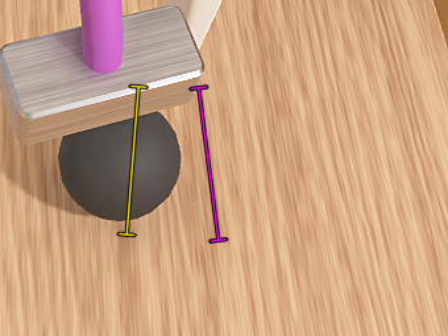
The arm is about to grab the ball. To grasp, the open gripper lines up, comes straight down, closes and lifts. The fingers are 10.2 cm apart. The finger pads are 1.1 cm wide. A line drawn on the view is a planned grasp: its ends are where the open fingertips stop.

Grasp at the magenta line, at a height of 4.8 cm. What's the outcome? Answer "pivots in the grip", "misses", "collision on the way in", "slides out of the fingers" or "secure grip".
misses
